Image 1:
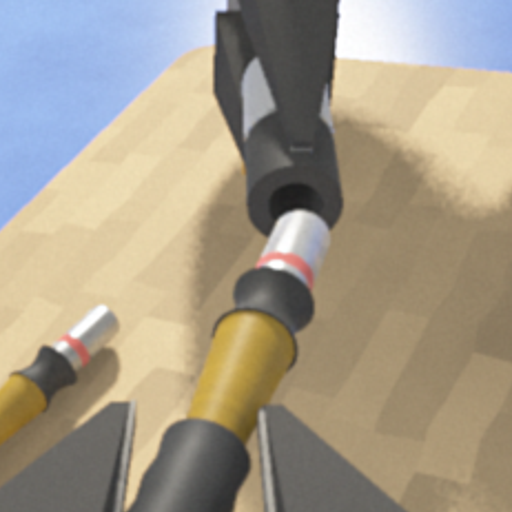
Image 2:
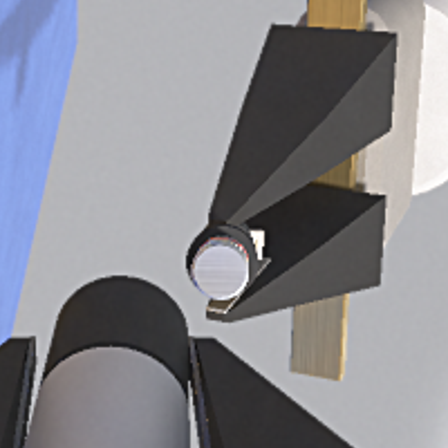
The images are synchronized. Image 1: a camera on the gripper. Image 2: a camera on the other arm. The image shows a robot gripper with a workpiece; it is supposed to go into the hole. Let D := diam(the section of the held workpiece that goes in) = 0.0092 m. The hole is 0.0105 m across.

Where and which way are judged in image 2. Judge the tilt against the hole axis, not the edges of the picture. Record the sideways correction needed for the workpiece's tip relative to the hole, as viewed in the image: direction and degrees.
Right, 3.2°
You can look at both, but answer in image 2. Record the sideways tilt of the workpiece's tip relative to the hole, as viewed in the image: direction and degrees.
Left, 3.2°
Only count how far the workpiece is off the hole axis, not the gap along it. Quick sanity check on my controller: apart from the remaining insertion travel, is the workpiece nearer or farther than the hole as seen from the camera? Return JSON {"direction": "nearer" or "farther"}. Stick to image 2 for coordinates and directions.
{"direction": "farther"}
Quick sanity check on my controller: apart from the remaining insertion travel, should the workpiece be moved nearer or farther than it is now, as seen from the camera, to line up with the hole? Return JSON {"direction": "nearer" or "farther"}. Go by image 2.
{"direction": "nearer"}
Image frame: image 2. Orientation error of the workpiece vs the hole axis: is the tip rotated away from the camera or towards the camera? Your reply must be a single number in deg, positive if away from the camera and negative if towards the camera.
-17.0
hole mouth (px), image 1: [294, 205]
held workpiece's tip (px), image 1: [304, 233]
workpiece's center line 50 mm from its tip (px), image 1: [213, 437]
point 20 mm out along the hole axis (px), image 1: [300, 271]
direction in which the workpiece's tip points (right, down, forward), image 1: [0.30, -0.52, 0.80]
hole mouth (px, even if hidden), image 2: [121, 338]
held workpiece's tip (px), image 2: [220, 271]
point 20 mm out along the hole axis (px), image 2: [128, 282]
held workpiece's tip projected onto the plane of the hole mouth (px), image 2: [226, 347]
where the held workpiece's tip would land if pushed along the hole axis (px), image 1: [295, 142]
